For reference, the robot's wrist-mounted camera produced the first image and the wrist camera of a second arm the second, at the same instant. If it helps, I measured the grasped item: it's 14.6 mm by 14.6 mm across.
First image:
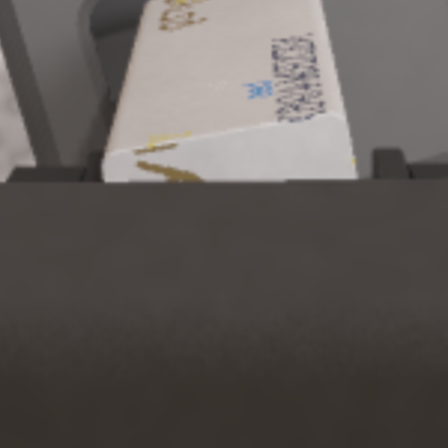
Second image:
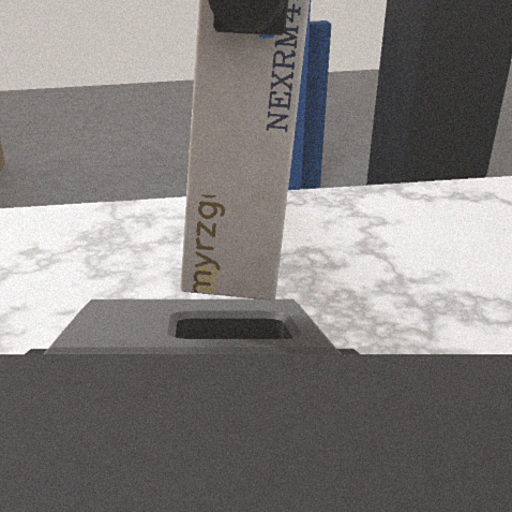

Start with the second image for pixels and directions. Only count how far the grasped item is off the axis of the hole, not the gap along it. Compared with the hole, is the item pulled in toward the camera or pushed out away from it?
Pushed out
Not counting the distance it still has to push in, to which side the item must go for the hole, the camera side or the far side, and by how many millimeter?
To the camera side, 3 mm.
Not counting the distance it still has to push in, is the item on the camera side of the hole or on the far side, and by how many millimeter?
On the far side, 3 mm.
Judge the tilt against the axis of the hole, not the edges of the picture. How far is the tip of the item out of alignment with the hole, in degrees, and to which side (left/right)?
4 degrees, left
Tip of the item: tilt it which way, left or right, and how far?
4° to the right
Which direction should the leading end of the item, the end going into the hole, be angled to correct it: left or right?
right
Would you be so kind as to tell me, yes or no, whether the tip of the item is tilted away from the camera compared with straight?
Yes
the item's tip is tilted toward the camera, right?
no
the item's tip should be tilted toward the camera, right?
yes
